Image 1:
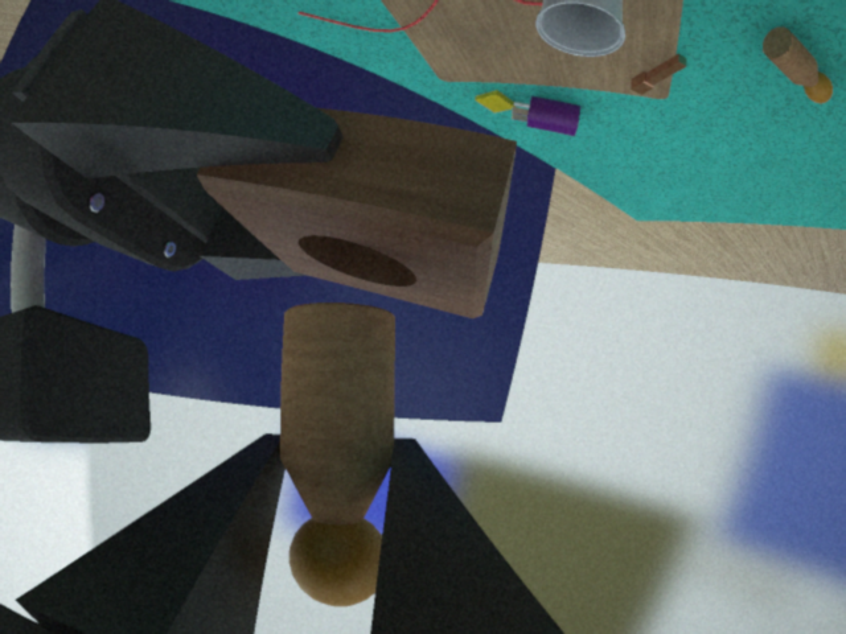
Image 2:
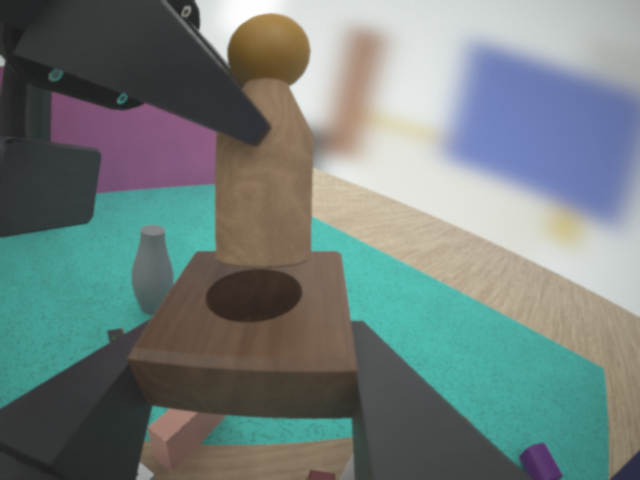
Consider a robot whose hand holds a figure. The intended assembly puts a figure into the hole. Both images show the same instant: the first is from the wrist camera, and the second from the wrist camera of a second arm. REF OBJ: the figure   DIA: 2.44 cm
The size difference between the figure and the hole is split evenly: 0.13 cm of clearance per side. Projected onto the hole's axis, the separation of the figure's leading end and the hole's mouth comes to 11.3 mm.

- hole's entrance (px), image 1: [356, 262]
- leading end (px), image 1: [339, 314]
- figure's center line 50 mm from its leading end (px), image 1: [338, 542]
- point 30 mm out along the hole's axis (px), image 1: [312, 397]
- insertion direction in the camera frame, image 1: [0.28, -0.94, 0.19]
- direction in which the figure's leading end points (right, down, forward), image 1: [0.00, -0.98, 0.20]
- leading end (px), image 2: [263, 258]
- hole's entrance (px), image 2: [253, 292]
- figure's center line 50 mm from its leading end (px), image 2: [268, 65]
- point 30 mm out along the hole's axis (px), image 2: [243, 185]
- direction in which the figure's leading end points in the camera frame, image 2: [-0.02, 0.99, 0.14]
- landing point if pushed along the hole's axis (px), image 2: [266, 295]
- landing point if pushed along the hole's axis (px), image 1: [356, 267]

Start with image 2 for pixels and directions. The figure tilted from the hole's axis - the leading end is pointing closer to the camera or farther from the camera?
closer

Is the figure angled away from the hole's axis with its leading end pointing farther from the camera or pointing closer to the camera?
closer

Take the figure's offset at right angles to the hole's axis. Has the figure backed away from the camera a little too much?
No

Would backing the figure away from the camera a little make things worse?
No

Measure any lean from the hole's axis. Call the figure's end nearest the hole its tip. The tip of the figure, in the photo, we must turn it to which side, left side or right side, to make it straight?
right

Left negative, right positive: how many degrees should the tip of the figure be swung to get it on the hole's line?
5°

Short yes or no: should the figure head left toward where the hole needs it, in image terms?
Yes

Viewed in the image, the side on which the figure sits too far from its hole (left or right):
Right

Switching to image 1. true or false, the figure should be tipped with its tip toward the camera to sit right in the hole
true

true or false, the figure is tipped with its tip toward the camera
false
